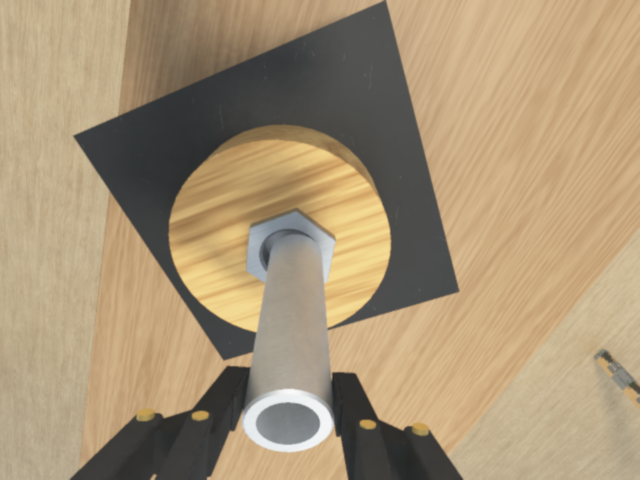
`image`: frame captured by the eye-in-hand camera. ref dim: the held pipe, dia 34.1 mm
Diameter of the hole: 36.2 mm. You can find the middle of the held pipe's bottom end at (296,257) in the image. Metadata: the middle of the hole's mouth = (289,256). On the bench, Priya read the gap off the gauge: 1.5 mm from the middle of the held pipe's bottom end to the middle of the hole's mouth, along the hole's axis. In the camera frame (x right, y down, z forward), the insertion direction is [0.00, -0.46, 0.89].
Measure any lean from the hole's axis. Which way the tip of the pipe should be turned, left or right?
It should be turned to the right.
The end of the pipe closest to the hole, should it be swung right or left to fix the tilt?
It should be swung right.
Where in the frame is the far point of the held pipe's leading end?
(293,279)
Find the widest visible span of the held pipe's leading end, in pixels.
52 px
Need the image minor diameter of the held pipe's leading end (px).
45 px
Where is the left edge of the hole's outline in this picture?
(262,252)
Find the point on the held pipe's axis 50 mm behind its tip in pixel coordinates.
(293,304)
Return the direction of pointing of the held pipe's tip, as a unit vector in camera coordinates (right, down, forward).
[-0.03, -0.46, 0.89]
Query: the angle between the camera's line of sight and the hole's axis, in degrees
30.2°
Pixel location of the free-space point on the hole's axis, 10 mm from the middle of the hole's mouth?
(288,264)
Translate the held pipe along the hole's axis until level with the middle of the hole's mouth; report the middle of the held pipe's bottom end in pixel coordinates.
(296,256)
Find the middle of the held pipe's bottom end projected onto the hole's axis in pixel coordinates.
(289,257)
